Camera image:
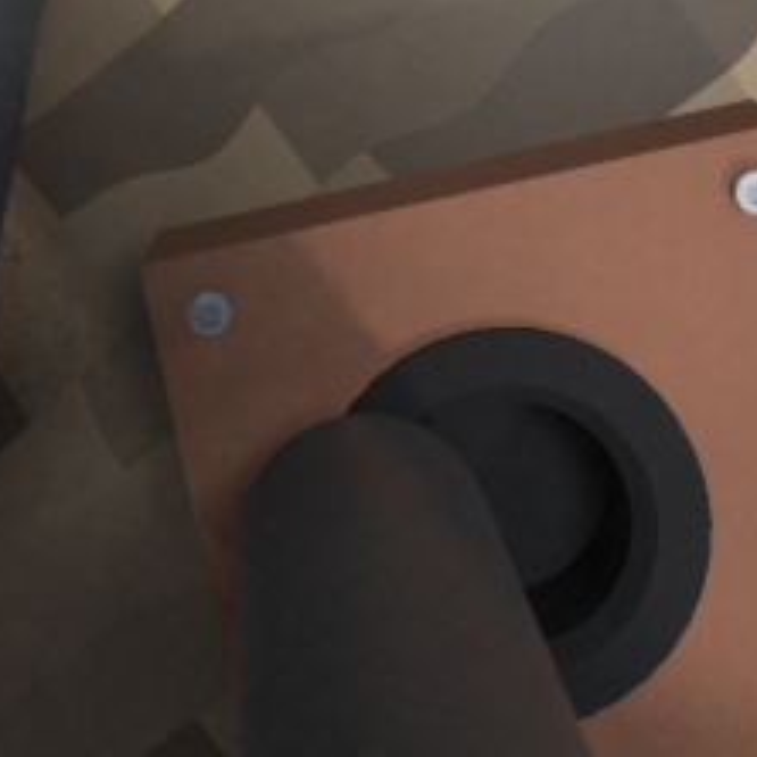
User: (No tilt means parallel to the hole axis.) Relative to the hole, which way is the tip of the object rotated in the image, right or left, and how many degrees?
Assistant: Left, 3 degrees

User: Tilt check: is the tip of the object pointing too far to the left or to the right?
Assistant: left

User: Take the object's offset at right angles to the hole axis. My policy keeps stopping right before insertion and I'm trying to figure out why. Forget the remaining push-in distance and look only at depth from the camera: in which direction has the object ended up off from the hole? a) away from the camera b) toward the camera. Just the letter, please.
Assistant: b

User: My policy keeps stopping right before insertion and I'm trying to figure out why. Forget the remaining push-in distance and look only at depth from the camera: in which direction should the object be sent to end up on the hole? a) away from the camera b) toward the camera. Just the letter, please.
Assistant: a

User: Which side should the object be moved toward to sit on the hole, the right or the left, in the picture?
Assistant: right

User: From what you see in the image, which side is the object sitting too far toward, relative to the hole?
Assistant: The left
